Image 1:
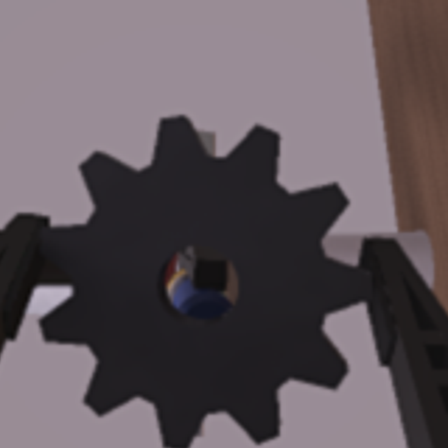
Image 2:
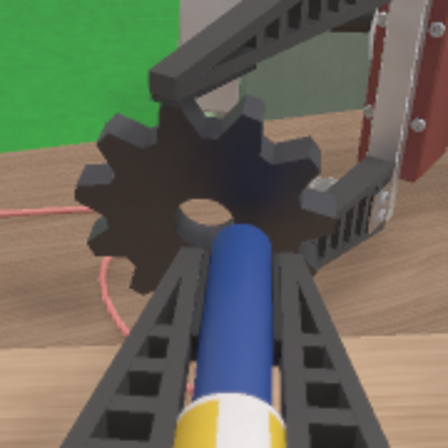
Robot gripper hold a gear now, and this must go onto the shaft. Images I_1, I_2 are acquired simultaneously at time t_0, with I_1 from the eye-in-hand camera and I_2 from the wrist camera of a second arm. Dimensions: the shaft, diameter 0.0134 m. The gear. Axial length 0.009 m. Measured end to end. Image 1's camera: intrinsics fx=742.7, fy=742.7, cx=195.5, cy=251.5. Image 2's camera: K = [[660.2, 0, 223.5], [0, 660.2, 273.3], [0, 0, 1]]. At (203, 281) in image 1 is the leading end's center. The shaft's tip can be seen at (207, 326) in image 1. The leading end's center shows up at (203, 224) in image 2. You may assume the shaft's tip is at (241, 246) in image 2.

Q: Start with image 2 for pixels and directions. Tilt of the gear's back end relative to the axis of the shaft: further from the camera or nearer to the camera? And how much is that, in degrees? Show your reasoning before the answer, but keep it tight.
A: Leading end at (203, 224)
10 mm back along its center line: (208, 198)
If it were straight, that would be at (206, 203)
The difference has a component of 6.0 px nearer to the camera
At about 3.63 px/mm, that's 6.0 / 3.63 = 1.7 mm
Its back end leans asin(1.7 / 10) = 10° that way, so its leading end points further from the camera
=> Nearer, 10 degrees
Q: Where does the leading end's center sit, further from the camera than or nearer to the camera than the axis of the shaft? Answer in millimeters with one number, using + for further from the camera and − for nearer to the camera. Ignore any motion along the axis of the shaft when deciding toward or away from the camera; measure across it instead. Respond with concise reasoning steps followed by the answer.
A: Leading end at (203, 224), shaft at (241, 246)
Gap along the axis ≈ 6.5 mm
Pushed straight on, it lands at (201, 238)
Its miss has a component of 3.3 px nearer to the camera
Scale that way ≈ 3.79 px/mm
Offset = 3.3 / 3.79 = 0.9 mm
=> -0.9
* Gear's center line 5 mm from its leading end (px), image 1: (200, 284)
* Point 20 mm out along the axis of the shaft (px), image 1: (212, 340)
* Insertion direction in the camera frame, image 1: [-0.03, -0.02, 1.00]
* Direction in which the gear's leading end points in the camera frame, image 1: [0.13, -0.07, 0.99]
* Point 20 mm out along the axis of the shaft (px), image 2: (244, 204)
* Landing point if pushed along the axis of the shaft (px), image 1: (202, 279)
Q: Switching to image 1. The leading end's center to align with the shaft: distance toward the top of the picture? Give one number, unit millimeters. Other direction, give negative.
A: -9.3
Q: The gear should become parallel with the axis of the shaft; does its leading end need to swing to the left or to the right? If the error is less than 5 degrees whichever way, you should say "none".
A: Left
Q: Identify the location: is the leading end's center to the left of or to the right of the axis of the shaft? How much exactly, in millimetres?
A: Left, 1.0 mm
